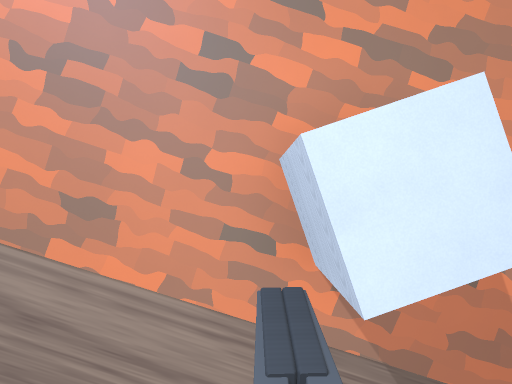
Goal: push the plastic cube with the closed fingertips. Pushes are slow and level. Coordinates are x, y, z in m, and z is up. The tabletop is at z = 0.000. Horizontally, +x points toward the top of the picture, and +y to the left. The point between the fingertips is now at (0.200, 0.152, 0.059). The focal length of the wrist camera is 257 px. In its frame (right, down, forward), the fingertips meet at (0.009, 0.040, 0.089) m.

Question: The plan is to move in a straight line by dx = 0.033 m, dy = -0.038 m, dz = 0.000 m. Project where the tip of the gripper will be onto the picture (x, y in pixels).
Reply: (390, 213)

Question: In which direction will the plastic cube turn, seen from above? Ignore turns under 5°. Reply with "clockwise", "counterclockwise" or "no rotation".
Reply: no rotation

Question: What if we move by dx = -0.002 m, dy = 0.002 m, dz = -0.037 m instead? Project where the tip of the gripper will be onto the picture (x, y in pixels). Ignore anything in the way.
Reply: (268, 279)

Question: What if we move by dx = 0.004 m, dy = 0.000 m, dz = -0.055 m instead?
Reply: (269, 256)

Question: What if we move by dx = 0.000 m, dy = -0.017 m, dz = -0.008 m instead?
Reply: (325, 299)

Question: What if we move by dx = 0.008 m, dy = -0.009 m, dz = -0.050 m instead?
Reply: (286, 251)

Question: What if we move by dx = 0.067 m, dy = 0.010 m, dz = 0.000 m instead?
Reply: (251, 114)

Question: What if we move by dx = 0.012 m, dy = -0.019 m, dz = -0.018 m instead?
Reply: (322, 261)

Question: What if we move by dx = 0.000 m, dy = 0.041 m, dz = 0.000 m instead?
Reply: (161, 309)
